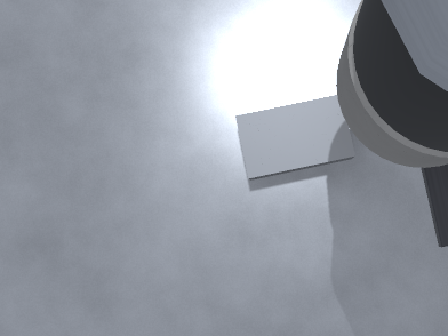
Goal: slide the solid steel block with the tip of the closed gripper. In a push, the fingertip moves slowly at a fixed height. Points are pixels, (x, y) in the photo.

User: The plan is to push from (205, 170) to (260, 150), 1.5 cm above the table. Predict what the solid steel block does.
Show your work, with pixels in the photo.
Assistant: In the photo, it goes mostly right.
The center of mass is at (295, 138).
The push's line passes through the center of mass.
Pushing right, through the center of mass, slides it with almost no turn.
Answer: It slides along with almost no turn.
